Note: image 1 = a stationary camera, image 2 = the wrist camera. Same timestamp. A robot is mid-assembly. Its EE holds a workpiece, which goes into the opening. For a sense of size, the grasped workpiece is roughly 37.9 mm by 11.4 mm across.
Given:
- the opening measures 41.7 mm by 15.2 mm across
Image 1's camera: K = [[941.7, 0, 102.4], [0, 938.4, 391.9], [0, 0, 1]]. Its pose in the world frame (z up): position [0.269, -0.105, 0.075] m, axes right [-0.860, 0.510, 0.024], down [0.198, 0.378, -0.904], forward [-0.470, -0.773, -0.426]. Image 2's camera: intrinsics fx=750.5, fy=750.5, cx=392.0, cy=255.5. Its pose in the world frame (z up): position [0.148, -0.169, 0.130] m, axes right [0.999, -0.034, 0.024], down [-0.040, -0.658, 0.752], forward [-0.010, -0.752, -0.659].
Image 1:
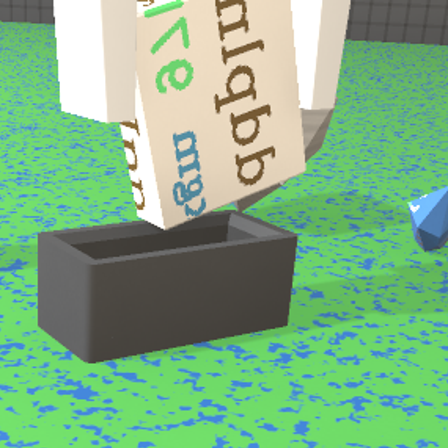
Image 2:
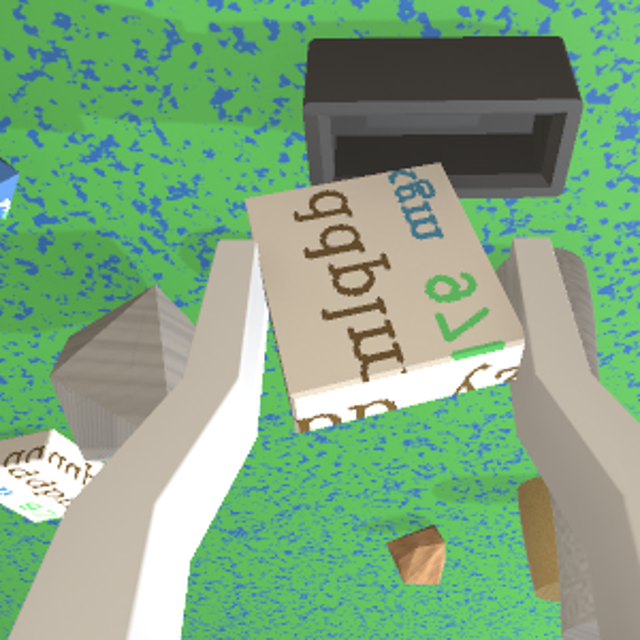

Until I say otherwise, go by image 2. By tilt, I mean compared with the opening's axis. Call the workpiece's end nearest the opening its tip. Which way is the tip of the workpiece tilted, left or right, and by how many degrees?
Left, 15 degrees
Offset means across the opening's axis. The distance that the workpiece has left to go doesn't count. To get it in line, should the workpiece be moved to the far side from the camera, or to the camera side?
To the camera side, 6.8 mm.
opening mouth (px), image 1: [169, 234]
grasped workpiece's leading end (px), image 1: [222, 195]
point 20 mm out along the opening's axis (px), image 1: [174, 138]
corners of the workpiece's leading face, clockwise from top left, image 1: [142, 218], [274, 164], [302, 173], [165, 230]
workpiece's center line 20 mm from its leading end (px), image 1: [210, 108]
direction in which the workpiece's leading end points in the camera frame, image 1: [0.20, 0.83, 0.53]
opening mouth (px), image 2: [440, 153]
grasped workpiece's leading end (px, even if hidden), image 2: [345, 199]
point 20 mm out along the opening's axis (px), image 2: [447, 228]
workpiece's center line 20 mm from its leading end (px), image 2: [371, 275]
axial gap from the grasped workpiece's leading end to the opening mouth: 4.9 mm
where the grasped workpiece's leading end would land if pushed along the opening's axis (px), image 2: [345, 182]
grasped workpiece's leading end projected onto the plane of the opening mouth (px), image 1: [221, 217]
